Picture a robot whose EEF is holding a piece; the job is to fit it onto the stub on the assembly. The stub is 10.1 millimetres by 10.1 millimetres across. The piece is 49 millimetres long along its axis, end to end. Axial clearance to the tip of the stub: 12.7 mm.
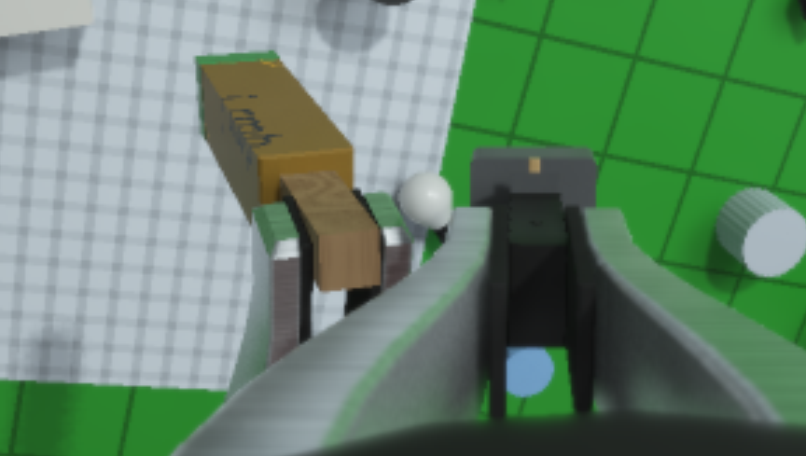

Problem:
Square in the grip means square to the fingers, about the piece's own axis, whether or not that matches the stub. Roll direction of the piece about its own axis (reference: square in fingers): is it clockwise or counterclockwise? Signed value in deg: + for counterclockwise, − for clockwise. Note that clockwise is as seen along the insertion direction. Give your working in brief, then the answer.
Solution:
Across its leading end, its midline runs from [472, 204] to [591, 205]
Square in the fingers, that would run from [472, 204] to [591, 205]
So it's rolled about 0°
So: 0

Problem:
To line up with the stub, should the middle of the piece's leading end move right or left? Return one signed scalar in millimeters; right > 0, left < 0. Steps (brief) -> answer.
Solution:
Leading end at [532, 204], stub at [350, 261]
Gap along the axis ≈ 12.7 mm
Pushed straight on, it lands at [502, 178]
Its miss has a component of 155.1 px right
Scale that way ≈ 5.81 px/mm
Offset = 155.1 / 5.81 = 26.7 mm
So: -26.7

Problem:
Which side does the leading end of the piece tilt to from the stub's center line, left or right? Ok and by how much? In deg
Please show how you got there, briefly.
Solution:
Leading end at [532, 204]
30 mm back along its center line: [535, 255]
If it were straight, that would be at [616, 282]
The difference has a component of 75.8 px left
At about 6.8 px/mm, that's 75.8 / 6.8 = 11.1 mm
Its rear end leans asin(11.1 / 30) = 22° that way, so its leading end points right
So: right, 22°

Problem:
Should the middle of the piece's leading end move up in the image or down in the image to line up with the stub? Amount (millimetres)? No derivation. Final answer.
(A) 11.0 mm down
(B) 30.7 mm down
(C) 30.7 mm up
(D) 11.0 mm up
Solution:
A

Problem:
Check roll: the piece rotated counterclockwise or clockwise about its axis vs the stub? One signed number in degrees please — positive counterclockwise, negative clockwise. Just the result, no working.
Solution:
0

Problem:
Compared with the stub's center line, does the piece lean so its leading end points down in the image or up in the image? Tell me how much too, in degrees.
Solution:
down, 9°

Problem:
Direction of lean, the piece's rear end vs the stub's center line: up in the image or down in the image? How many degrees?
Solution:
up, 9°
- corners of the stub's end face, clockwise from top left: [318, 236], [379, 228], [380, 284], [320, 292]
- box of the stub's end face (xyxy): [318, 228, 380, 292]
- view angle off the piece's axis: 13°
